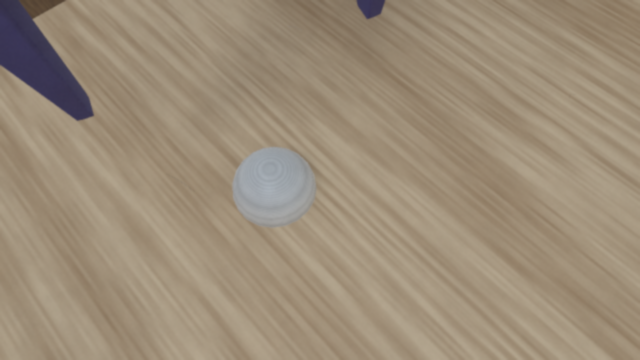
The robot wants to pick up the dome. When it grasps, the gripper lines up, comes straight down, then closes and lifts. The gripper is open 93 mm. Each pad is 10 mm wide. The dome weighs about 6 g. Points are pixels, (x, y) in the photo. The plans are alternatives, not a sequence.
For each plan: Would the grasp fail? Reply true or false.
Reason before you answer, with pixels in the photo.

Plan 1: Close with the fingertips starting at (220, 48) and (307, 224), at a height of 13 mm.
Way in: clear.
The fingers overlap it by 4 mm from their tips.
They meet a corner or a slope.
That's too steep for friction to hold.
Answer: true

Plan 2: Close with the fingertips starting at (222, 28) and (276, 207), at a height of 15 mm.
Way in: clear.
The fingers overlap it by 2 mm from their tips.
They meet a corner or a slope.
That's too steep for friction to hold.
Answer: true
